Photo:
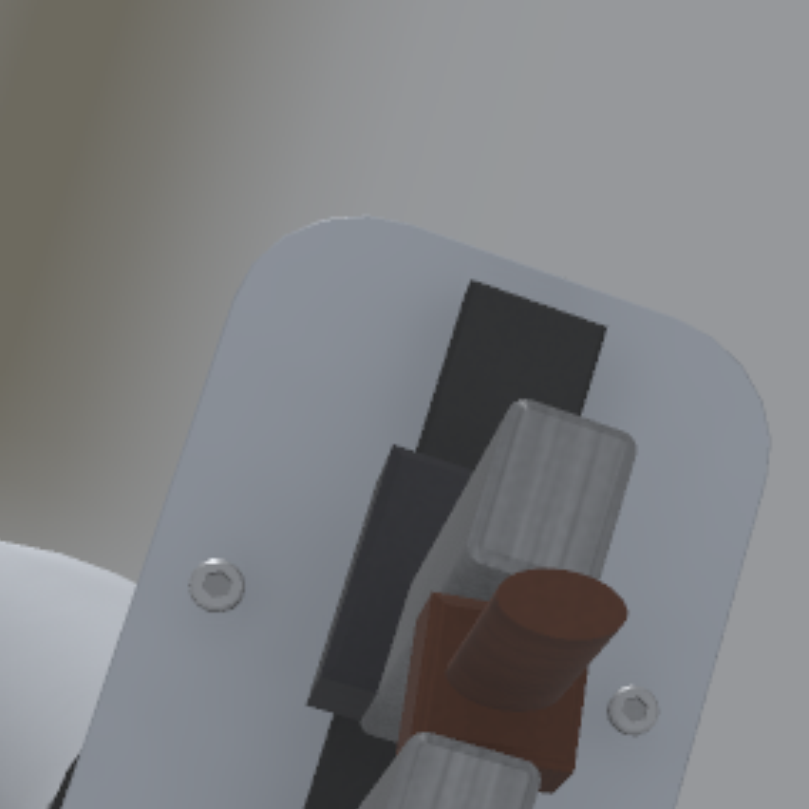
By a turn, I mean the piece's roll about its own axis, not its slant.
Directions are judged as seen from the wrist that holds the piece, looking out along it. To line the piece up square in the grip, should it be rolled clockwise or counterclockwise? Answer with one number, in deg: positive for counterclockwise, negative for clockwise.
8
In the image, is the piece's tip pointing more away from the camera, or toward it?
toward
